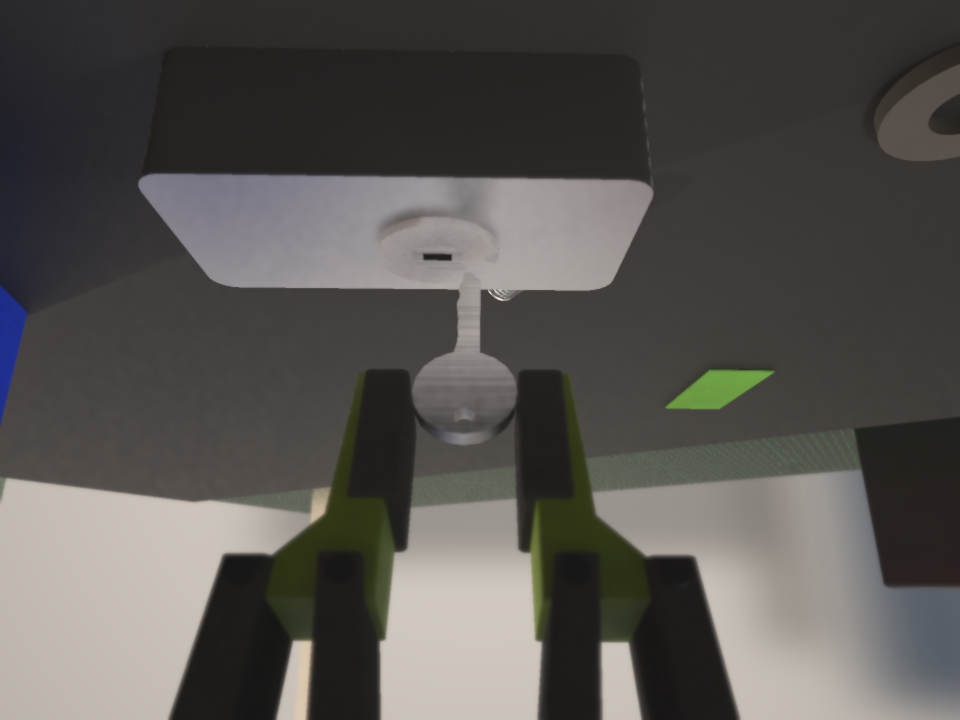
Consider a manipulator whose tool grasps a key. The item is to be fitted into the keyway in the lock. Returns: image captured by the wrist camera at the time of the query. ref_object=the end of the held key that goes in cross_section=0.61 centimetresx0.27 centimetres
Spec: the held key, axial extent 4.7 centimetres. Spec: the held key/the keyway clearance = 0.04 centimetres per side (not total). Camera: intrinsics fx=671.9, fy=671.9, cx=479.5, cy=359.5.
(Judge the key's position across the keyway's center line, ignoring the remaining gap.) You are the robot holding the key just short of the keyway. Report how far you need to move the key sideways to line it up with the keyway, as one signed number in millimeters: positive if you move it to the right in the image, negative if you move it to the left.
-7.2 mm
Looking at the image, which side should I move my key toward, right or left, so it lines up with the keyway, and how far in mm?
Left, 7.2 mm
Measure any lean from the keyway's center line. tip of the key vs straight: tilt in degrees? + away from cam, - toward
+22°
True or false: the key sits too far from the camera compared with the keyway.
True
